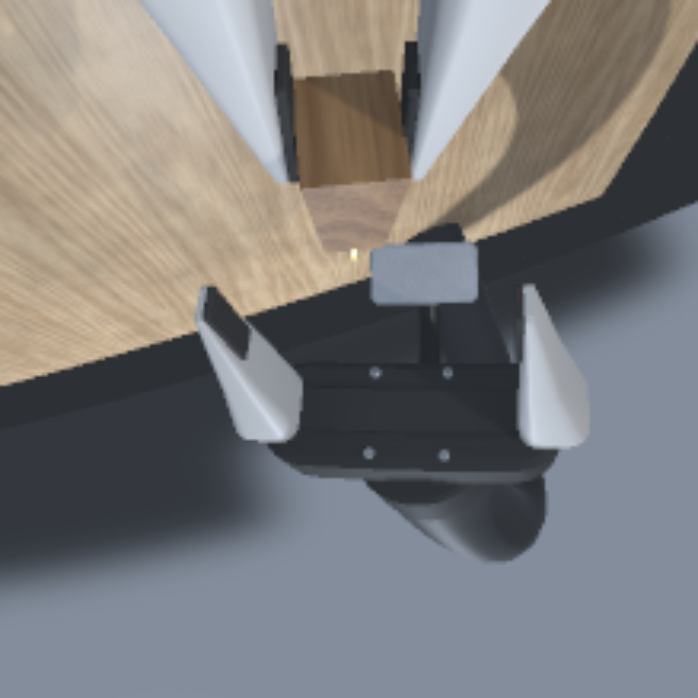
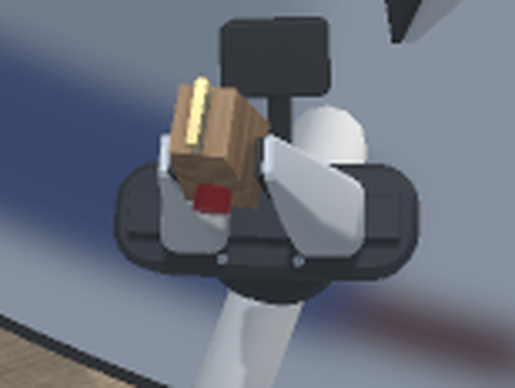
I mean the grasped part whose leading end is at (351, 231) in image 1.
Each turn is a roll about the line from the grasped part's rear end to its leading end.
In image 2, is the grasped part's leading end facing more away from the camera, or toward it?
Toward
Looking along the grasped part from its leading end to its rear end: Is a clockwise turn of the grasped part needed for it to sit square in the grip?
No
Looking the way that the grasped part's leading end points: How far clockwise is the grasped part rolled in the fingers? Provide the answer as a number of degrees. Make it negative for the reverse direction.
-5
